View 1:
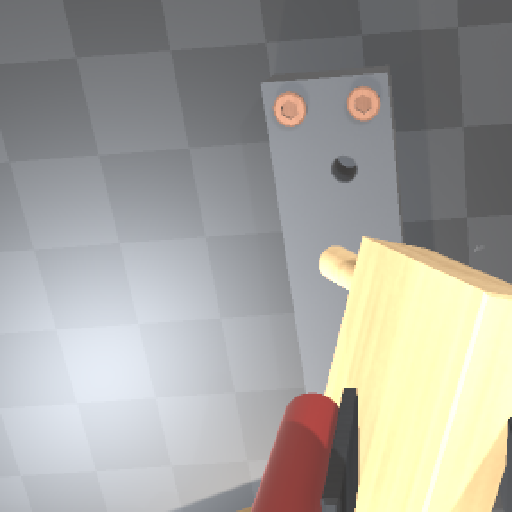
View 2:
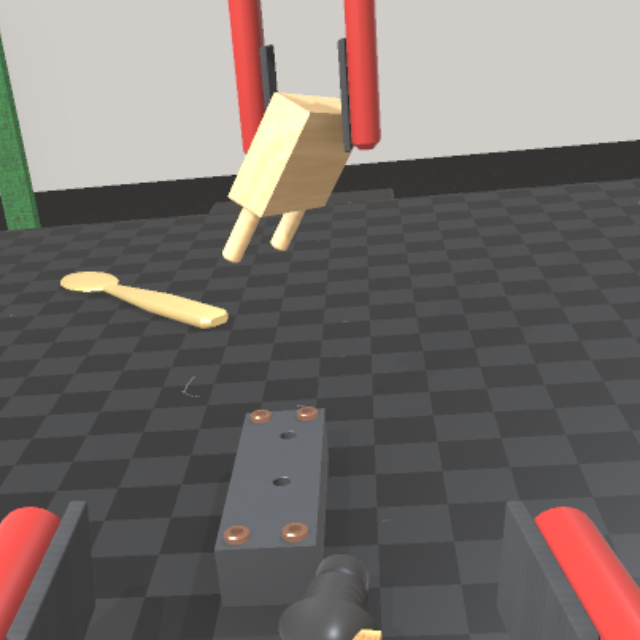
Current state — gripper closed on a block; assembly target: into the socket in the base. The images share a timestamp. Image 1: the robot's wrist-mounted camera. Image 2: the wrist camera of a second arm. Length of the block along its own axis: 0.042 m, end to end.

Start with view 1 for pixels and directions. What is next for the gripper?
Swing the block's back end 29° left and 11° to the far side, pivoting on its leading end. Roll it 22° counterclockwise, as seen from its back end. Move the block 2 mm right and 2 mm to the near side. Then guide it straight in.

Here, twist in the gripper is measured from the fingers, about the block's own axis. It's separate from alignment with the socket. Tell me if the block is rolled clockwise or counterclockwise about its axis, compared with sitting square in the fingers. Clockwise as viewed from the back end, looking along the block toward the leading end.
Clockwise
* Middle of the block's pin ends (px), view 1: [310, 358]
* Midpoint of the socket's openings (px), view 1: [352, 238]
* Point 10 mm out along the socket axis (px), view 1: [348, 251]
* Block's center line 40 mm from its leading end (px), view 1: [456, 473]
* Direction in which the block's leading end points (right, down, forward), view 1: [-0.52, -0.34, 0.79]
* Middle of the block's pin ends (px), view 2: [255, 253]
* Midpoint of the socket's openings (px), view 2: [285, 457]
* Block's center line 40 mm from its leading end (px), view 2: [321, 113]
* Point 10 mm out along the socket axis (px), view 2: [282, 427]
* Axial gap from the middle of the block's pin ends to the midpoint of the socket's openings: 63 mm
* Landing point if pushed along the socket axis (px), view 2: [277, 458]
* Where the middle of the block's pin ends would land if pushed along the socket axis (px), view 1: [342, 242]

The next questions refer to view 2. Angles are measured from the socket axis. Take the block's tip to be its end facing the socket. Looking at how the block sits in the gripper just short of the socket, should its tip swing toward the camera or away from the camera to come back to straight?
Its tip should swing 5° toward the camera.

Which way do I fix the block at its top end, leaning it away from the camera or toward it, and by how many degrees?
Away from the camera, 5°
